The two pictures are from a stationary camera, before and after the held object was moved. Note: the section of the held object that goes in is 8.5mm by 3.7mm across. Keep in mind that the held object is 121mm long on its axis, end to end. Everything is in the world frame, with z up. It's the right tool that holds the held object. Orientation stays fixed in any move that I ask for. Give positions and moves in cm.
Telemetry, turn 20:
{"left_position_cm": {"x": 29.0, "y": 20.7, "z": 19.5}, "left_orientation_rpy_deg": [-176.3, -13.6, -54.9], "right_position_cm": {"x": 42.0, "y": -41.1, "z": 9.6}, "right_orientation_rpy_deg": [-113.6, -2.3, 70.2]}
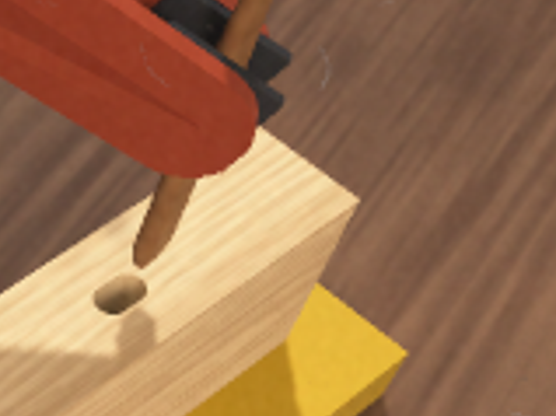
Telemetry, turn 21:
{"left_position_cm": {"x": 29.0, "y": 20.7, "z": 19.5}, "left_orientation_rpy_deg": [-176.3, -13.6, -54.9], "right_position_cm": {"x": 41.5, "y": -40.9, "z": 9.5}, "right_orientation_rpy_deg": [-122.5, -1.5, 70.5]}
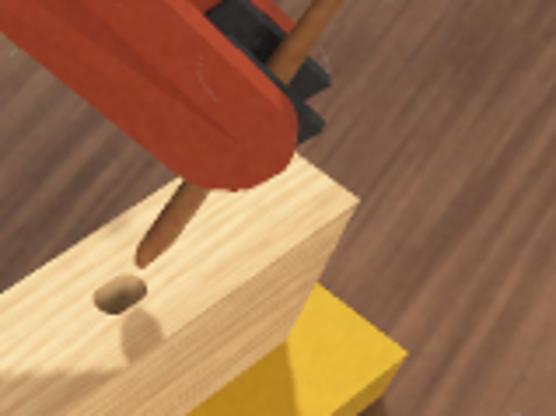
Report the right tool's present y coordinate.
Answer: -40.9

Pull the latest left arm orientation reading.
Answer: [-176.3, -13.6, -54.9]
